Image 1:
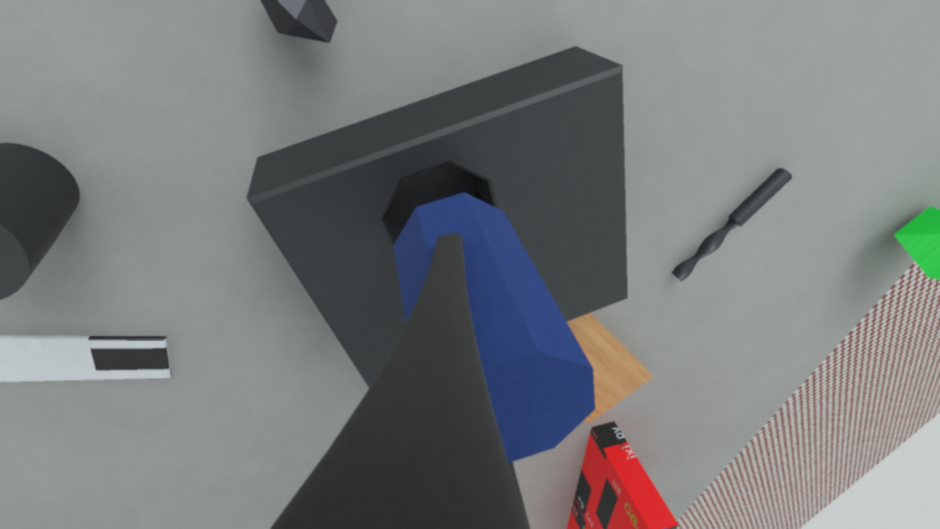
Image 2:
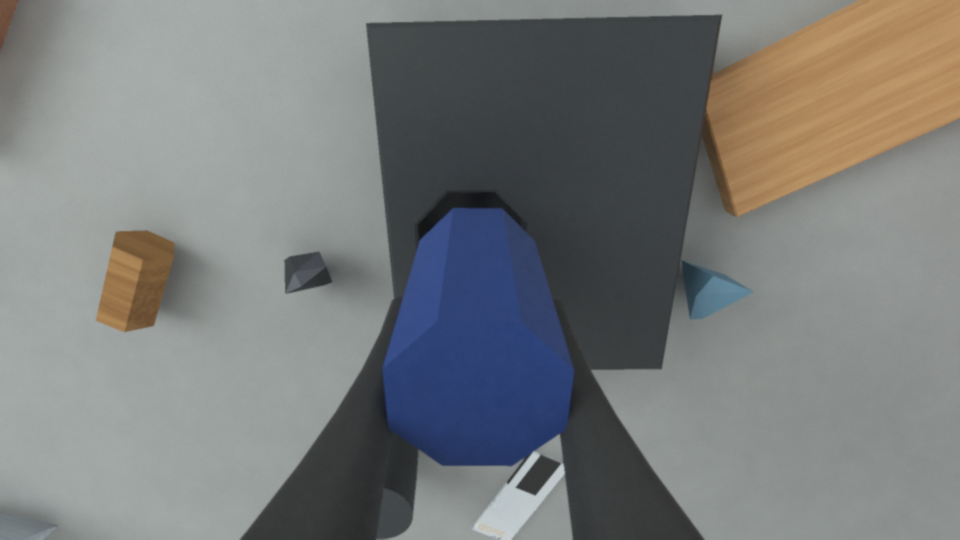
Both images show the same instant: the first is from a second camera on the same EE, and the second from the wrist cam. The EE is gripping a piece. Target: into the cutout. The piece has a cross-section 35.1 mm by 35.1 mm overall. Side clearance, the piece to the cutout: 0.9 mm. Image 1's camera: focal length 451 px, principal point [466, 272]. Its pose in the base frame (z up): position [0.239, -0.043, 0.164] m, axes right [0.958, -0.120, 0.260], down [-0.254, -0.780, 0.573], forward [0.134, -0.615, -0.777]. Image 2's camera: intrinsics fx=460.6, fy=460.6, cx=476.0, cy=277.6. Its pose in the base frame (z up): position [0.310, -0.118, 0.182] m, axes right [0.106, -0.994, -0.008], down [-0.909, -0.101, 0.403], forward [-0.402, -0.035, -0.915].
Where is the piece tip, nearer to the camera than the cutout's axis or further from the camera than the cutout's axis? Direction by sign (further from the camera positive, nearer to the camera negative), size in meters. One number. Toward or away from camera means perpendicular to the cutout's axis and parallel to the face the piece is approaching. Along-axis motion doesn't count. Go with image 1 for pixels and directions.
+0.0017
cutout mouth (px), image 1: [442, 220]
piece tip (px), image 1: [454, 247]
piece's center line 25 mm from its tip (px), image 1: [472, 298]
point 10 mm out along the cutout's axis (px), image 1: [449, 235]
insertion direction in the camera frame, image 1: [-0.26, -0.57, 0.78]
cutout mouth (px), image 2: [472, 246]
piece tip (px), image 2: [477, 262]
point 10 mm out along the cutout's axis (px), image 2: [472, 257]
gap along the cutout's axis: 0.0147 m
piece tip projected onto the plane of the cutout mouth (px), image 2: [477, 246]
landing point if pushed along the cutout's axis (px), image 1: [443, 224]
